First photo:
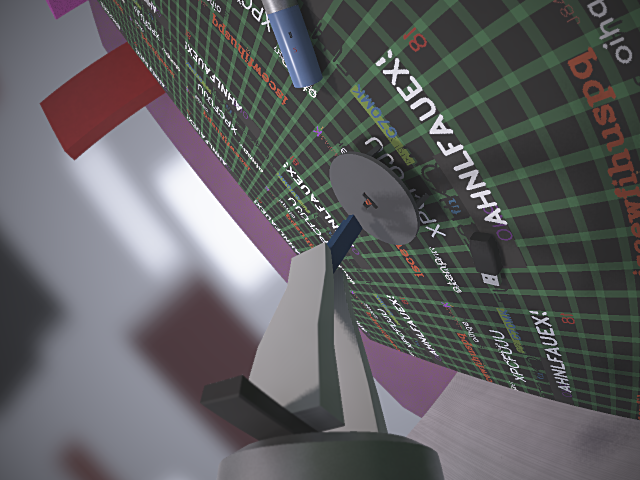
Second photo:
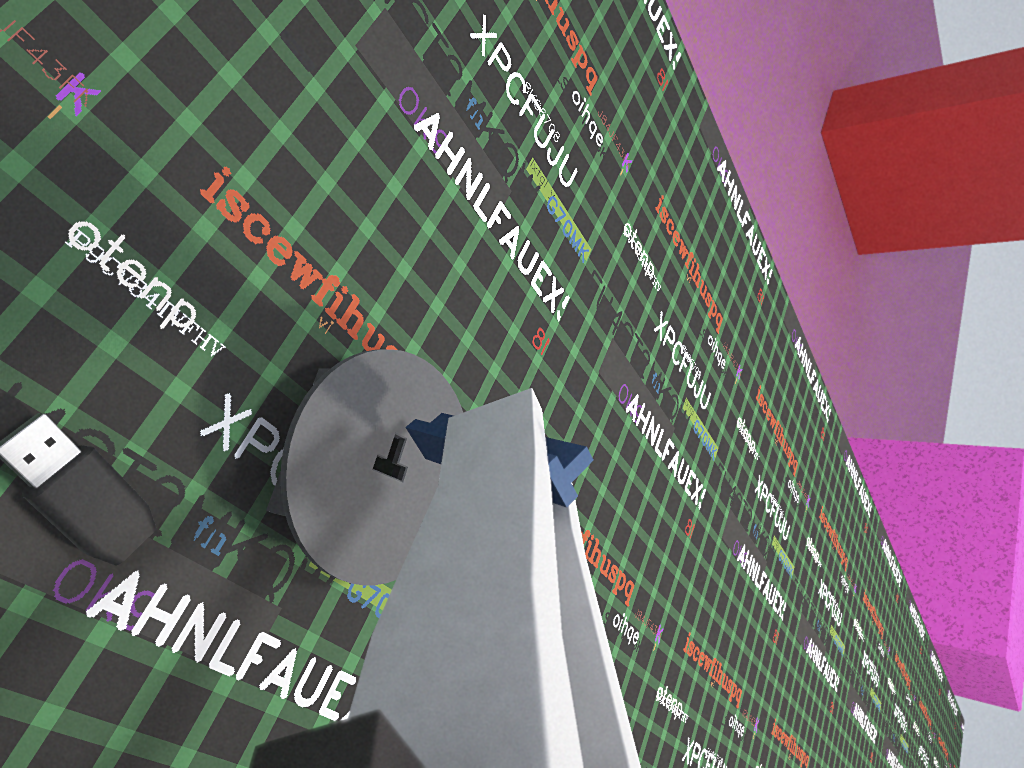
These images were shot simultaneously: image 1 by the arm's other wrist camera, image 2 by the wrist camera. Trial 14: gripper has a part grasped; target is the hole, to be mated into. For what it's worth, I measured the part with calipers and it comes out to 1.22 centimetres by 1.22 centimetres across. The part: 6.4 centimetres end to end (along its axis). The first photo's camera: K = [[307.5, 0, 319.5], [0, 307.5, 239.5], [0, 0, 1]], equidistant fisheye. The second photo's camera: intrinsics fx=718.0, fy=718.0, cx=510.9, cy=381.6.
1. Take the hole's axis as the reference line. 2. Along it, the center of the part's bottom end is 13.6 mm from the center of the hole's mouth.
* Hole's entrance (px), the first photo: [367, 203]
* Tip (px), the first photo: [351, 221]
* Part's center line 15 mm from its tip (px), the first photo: [340, 238]
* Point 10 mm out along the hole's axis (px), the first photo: [357, 212]
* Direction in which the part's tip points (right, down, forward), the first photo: [0.52, -0.72, 0.47]
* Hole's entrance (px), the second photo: [394, 455]
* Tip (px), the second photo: [430, 430]
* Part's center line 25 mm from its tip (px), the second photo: [477, 443]
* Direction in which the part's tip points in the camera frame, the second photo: [-0.60, -0.09, 0.80]
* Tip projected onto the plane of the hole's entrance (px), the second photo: [400, 427]
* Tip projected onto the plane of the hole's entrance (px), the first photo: [364, 209]
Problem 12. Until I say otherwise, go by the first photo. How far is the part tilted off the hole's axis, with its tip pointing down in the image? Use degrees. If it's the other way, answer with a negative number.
-10
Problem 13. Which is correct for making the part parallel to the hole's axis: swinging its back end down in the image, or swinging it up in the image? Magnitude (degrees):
10° up
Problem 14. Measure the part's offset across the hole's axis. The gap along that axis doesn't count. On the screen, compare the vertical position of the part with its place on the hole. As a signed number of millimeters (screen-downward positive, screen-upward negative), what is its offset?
+1.5 mm
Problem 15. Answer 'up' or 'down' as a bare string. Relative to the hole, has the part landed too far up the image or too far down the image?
down
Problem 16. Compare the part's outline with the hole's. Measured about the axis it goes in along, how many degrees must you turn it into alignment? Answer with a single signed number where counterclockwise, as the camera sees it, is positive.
+30 degrees
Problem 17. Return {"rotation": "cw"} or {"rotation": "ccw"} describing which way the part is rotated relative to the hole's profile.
{"rotation": "cw"}
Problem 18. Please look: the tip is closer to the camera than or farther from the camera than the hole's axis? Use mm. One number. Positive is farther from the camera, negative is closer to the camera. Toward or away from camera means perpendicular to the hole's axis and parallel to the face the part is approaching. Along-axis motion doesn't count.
8.6
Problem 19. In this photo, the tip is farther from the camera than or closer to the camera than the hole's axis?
Farther
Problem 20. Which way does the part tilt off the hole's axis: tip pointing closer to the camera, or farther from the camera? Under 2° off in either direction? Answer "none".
Farther
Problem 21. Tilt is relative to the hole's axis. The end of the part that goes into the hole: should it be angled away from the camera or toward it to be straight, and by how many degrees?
Toward the camera, 9°
